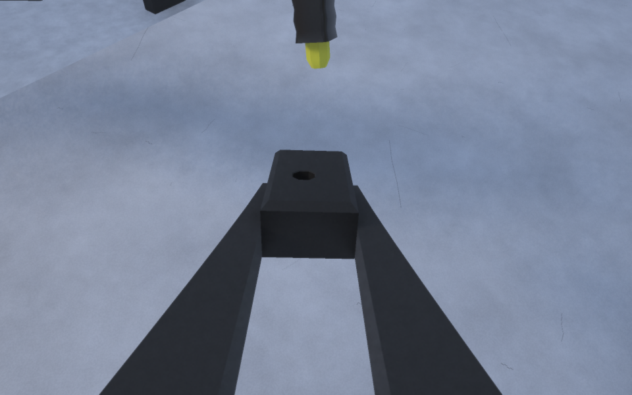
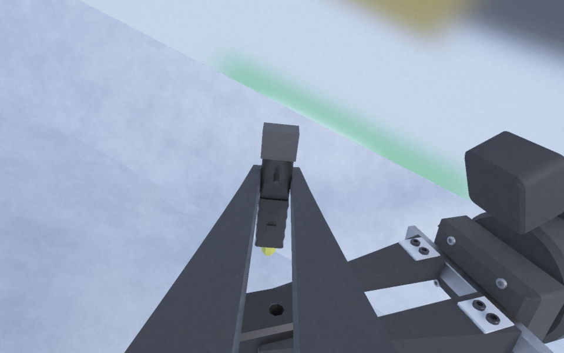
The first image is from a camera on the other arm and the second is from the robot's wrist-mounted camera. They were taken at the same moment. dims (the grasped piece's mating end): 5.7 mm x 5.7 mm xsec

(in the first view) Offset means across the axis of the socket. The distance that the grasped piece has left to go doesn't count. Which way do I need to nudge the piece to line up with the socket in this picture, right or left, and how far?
Left, 3.4 mm
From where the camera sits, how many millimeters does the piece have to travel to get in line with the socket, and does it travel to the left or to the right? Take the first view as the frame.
3.4 mm, to the left
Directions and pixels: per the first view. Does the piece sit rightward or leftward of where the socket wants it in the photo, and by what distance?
Rightward, 3.4 mm
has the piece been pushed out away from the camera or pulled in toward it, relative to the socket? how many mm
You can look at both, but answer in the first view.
pushed out away from the camera, 3.9 mm
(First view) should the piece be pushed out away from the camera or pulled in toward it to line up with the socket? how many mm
pulled in toward the camera, 3.9 mm
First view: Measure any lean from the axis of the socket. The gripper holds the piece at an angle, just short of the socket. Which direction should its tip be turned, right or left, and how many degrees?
Left, 6 degrees
